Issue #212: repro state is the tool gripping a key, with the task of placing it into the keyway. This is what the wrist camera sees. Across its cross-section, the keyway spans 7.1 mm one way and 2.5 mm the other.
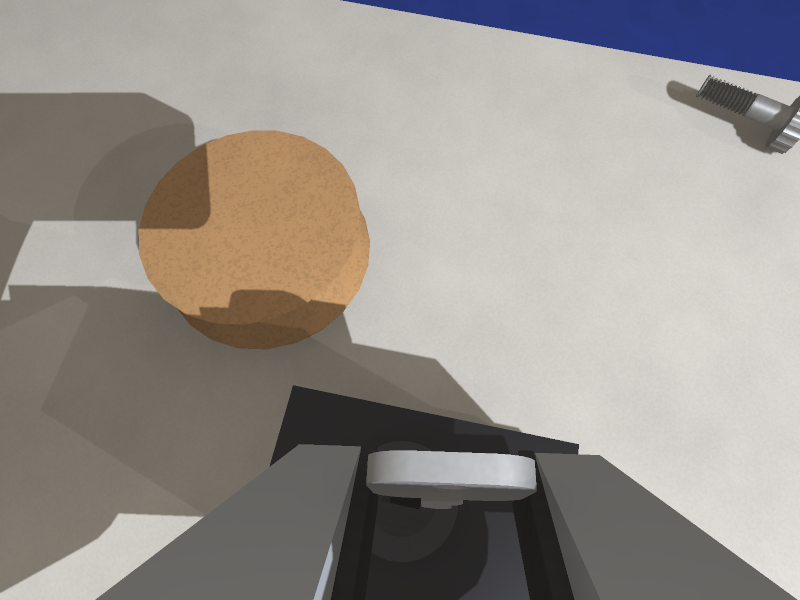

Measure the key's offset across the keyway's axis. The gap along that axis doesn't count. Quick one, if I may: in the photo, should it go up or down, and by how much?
Up, 0.6 mm
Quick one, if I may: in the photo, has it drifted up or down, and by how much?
Down, 0.6 mm
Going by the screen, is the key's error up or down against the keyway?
The error is down on the screen.
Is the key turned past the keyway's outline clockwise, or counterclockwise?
counterclockwise
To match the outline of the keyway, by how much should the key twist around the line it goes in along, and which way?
Clockwise, 10°.
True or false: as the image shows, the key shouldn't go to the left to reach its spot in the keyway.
False
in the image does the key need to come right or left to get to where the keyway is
left
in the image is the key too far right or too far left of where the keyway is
too far right
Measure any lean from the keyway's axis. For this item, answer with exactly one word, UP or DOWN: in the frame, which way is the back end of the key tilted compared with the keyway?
UP
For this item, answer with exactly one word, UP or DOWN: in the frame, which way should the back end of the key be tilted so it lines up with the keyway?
DOWN
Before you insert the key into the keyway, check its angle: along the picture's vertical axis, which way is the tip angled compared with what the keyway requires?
Down
